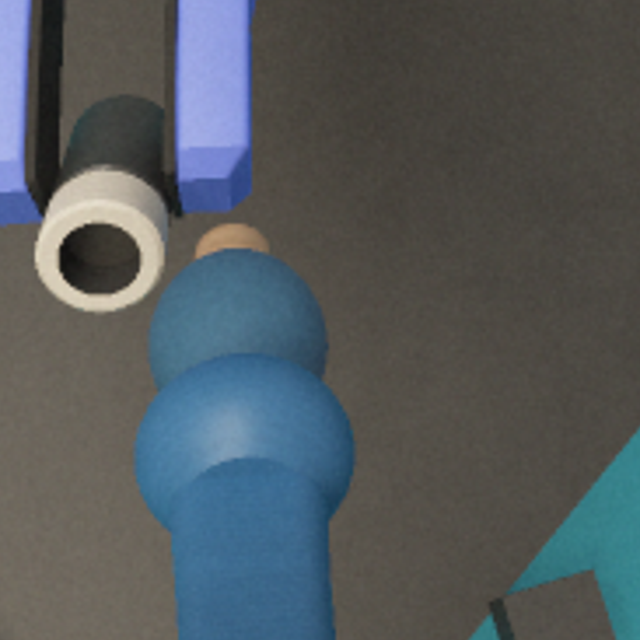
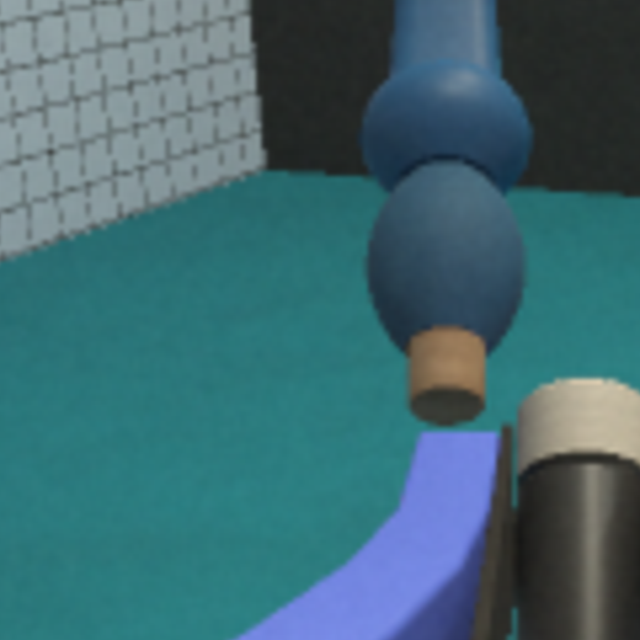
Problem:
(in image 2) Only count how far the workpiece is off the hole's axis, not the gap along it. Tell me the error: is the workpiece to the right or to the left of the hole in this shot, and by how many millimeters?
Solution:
To the left, 10 millimeters
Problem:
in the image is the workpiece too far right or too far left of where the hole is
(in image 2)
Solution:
too far left
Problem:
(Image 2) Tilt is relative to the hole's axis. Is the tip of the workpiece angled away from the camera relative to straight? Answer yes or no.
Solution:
no
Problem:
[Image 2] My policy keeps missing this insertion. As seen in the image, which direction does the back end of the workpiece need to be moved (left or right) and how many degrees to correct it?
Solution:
Right, 2 degrees
